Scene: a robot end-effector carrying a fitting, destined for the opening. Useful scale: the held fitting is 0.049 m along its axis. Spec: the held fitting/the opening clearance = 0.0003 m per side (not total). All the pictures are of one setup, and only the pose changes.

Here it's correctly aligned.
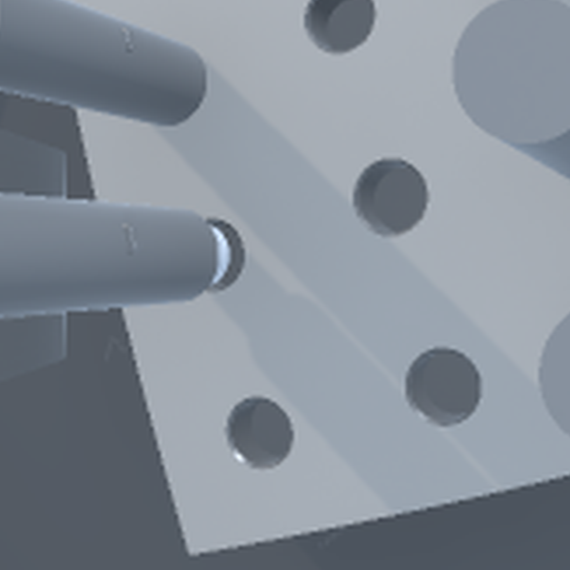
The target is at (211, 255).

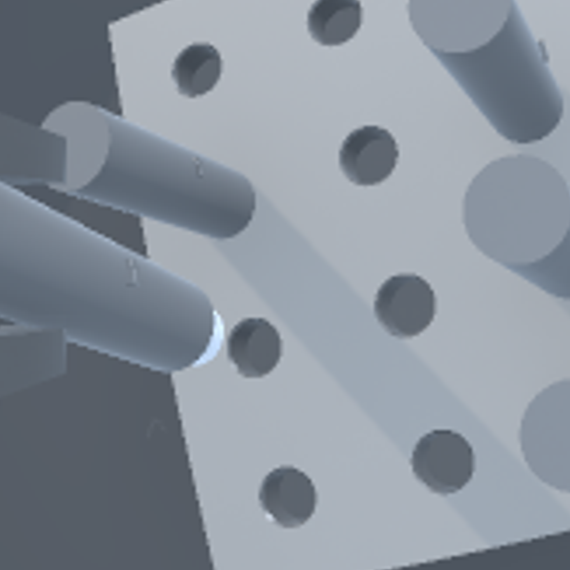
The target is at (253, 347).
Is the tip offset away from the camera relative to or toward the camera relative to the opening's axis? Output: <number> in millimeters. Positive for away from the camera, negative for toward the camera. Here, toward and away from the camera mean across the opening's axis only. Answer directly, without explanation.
-6

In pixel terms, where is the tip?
(196, 335)

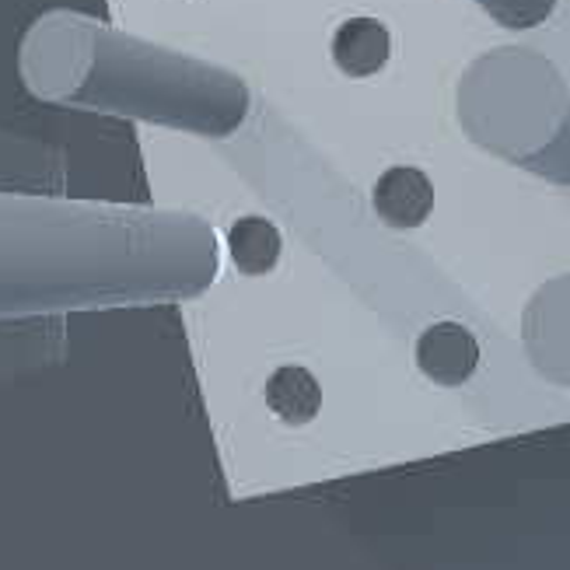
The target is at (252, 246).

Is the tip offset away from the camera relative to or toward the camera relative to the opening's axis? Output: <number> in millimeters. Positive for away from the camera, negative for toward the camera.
-6

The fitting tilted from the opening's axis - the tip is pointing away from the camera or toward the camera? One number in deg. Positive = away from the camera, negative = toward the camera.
0

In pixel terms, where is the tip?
(202, 255)

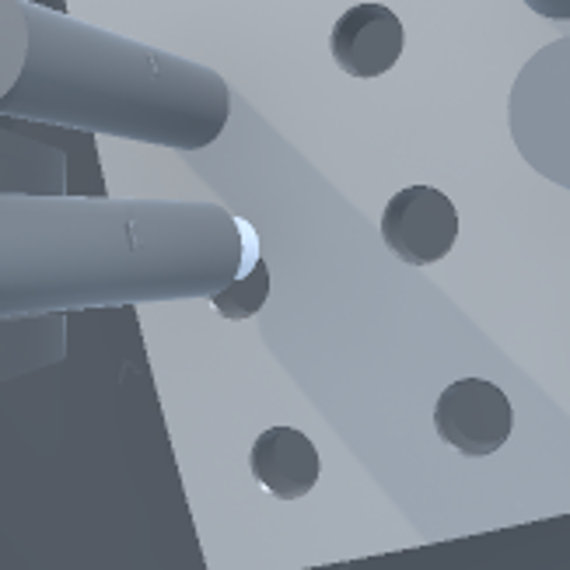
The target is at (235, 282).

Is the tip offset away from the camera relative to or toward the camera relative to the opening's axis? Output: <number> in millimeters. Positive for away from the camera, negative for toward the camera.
-1

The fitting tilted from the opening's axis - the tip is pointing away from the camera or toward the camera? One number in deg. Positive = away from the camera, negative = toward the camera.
-9

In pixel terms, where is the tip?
(233, 248)

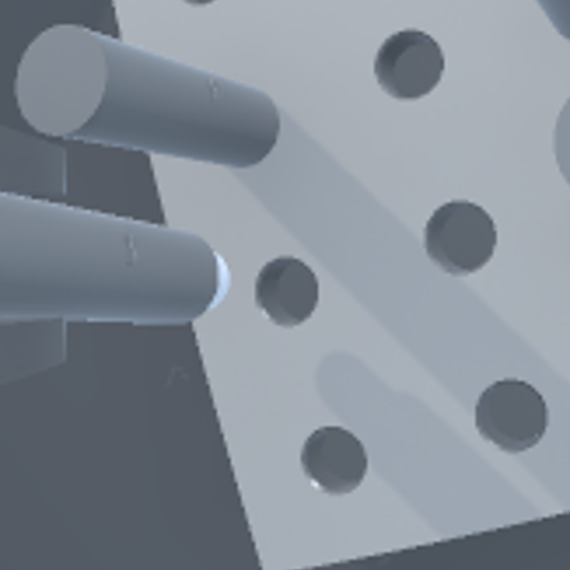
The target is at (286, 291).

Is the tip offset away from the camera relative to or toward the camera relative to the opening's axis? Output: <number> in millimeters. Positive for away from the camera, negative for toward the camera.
6

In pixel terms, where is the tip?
(202, 280)

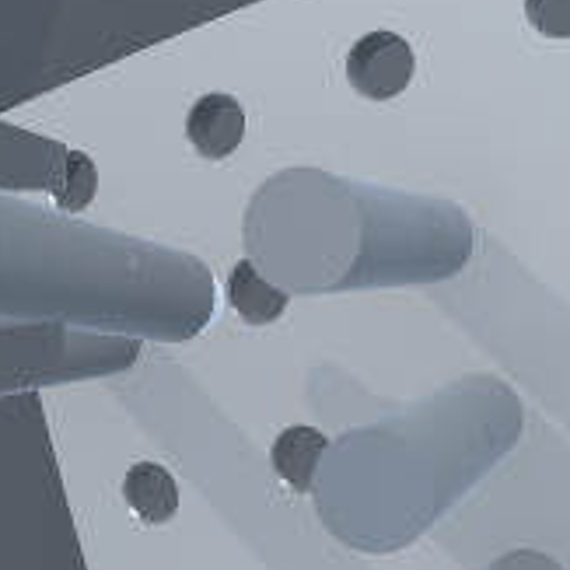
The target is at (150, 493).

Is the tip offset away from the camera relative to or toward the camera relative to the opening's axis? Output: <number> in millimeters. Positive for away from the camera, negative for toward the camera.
-22

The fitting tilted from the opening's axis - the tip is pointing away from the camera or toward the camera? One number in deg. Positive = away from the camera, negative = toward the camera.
3

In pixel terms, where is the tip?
(197, 302)

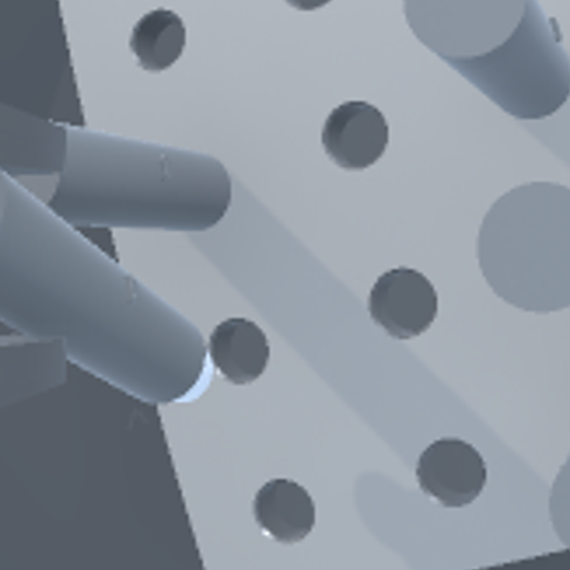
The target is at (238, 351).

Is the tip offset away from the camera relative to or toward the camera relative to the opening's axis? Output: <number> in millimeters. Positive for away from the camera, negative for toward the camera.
0

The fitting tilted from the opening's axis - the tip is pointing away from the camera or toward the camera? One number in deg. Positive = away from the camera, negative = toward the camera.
6

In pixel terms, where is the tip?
(185, 373)

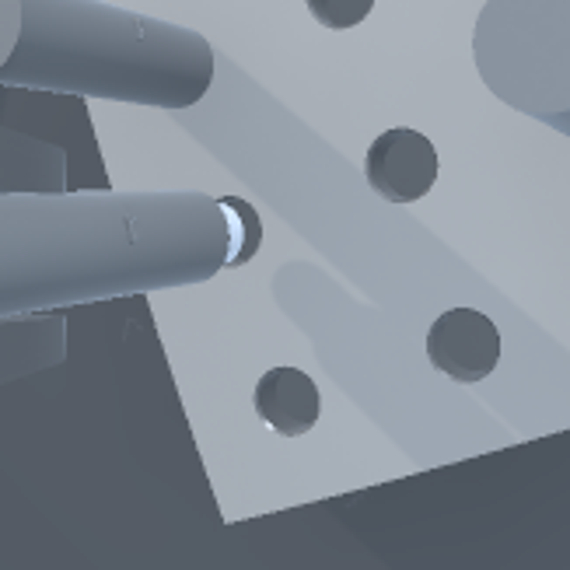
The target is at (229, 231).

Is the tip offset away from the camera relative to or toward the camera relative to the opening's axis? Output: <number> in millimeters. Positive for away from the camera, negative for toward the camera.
-2

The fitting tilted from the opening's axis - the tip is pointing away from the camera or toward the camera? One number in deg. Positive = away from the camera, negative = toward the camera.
-5

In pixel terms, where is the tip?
(217, 233)
